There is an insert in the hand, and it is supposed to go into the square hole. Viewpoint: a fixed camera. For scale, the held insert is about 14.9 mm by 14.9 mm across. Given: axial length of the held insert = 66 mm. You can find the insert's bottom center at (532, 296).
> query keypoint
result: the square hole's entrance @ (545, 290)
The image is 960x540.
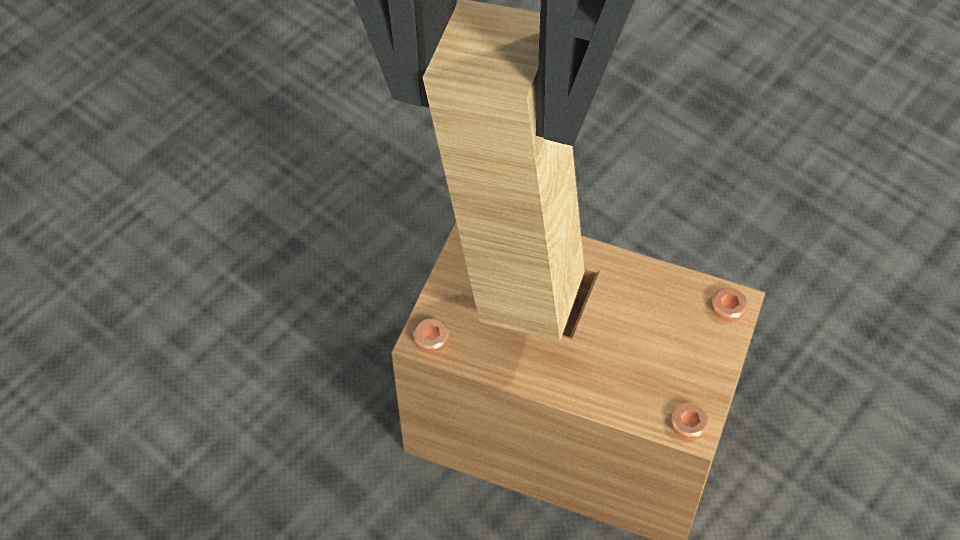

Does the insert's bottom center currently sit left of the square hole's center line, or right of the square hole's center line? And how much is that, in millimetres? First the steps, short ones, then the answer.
Bottom at (532, 296), square hole at (545, 290)
Gap along the axis ≈ 9.1 mm
Pushed straight in, it lands at (531, 323)
Its miss has a component of 12.1 px left
Scale that way ≈ 5.41 px/mm
Offset = 12.1 / 5.41 = 2.2 mm
So: left, 2.2 mm
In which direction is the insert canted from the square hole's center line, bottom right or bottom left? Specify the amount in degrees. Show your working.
Bottom at (532, 296)
50 mm back along its center line: (503, 120)
If it were straight, that would be at (540, 113)
The difference has a component of 35.9 px left
At about 6.81 px/mm, that's 35.9 / 6.81 = 5.3 mm
Its back end leans asin(5.3 / 50) = 6° that way, so its bottom points right
So: right, 6°
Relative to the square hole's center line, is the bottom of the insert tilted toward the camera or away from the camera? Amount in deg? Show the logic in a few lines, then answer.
Bottom at (532, 296)
50 mm back along its center line: (503, 120)
If it were straight, that would be at (540, 113)
The difference has a component of 7.1 px toward the camera
At about 5.24 px/mm, that's 7.1 / 5.24 = 1.4 mm
Its back end leans asin(1.4 / 50) = 2° that way, so its bottom points away from the camera
So: away, 2°
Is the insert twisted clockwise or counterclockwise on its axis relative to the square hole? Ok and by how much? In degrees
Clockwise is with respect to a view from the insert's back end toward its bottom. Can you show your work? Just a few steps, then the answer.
Across its bottom, its midline runs from (493, 287) to (572, 305)
Matched to the square hole, that would run from (493, 286) to (571, 307)
So it's rolled about 2° counterclockwise
So: counterclockwise, 2°
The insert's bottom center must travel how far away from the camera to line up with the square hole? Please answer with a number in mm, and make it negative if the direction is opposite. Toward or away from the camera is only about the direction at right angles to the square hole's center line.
7.3
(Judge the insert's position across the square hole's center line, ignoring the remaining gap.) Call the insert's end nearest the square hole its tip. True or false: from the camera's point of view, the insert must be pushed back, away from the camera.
True
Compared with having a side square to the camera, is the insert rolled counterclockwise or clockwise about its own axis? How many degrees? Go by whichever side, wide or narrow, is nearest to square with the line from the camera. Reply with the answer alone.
clockwise, 26°
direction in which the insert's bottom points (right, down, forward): [0.12, 0.53, 0.84]
